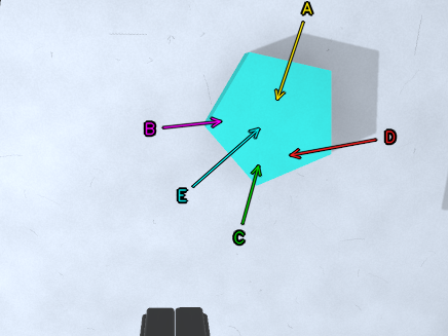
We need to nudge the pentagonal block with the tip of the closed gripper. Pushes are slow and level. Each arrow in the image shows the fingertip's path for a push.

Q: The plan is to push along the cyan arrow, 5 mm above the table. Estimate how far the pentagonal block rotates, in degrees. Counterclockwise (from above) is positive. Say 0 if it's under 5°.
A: 0
